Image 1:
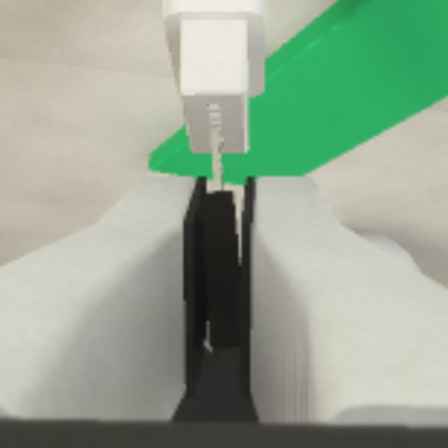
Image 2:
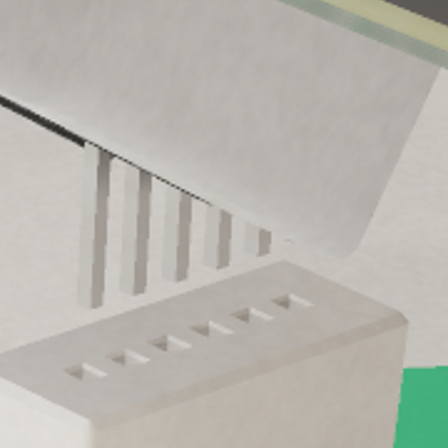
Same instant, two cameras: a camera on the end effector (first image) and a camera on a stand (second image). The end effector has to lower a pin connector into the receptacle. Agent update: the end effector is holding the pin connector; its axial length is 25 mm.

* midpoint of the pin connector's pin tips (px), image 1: (216, 149)
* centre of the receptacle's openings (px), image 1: (216, 126)
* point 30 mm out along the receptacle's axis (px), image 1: (210, 375)
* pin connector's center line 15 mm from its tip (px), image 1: (224, 272)
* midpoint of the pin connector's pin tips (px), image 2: (195, 272)
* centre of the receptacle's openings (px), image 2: (190, 336)
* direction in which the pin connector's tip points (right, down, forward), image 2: [-0.03, 0.97, 0.25]
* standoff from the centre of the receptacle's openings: 3 mm
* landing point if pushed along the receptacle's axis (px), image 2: (188, 335)
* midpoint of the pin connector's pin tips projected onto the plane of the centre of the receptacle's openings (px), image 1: (217, 126)
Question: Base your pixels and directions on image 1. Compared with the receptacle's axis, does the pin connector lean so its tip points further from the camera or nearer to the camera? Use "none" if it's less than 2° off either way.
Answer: none
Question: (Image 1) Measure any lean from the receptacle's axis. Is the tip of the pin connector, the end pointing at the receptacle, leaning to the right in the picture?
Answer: No
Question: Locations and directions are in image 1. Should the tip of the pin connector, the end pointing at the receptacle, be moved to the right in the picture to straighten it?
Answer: Yes
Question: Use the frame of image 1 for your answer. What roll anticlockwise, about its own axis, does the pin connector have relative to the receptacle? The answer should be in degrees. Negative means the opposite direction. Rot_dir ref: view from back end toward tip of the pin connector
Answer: 0
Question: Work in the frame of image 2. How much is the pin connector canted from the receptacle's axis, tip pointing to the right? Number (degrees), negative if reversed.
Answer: 3
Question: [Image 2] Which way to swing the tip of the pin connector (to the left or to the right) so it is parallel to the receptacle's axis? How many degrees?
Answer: 3° left
